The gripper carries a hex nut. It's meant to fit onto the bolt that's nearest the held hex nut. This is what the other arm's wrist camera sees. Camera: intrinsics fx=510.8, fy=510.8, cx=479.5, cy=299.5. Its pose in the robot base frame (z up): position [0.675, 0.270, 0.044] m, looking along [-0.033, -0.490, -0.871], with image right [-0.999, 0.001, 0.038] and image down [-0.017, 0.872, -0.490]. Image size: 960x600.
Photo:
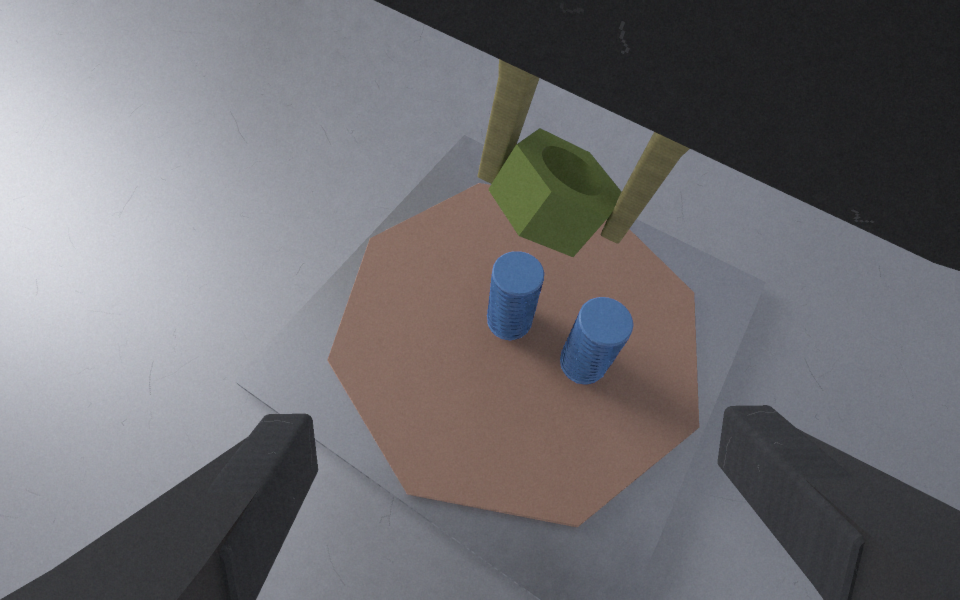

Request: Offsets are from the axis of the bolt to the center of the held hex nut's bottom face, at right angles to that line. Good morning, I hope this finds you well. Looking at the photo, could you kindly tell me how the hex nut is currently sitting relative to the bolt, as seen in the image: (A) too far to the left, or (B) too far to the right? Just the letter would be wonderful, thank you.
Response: B
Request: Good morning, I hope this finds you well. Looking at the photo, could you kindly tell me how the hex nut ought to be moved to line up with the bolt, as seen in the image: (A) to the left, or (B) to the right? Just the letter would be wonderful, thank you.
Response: A
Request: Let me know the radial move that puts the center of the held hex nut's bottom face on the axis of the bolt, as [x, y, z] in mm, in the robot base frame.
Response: [2.6, -0.3, 0.0]
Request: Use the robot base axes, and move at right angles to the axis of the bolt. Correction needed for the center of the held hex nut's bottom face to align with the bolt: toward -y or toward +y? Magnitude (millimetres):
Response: 0.3 mm -y
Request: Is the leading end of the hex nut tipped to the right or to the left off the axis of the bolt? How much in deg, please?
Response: 21.8 deg left
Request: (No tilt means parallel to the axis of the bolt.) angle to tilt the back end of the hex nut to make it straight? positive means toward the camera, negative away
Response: +18.0°
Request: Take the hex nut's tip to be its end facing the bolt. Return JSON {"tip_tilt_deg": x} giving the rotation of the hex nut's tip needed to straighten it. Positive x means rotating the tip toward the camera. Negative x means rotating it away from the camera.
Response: {"tip_tilt_deg": -18.0}
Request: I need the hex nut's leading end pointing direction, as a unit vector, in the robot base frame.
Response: [0.42, 0.20, -0.88]
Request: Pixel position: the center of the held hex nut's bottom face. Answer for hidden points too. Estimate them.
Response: [540, 212]
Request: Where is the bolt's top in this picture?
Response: [518, 271]
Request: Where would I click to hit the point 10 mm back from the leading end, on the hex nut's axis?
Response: [563, 182]
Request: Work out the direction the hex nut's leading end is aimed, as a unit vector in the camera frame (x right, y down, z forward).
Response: [-0.46, 0.60, 0.66]
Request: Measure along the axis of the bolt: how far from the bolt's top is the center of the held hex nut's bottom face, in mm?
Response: 27.8 mm
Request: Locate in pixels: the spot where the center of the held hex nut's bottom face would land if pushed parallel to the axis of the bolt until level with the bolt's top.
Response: [527, 273]
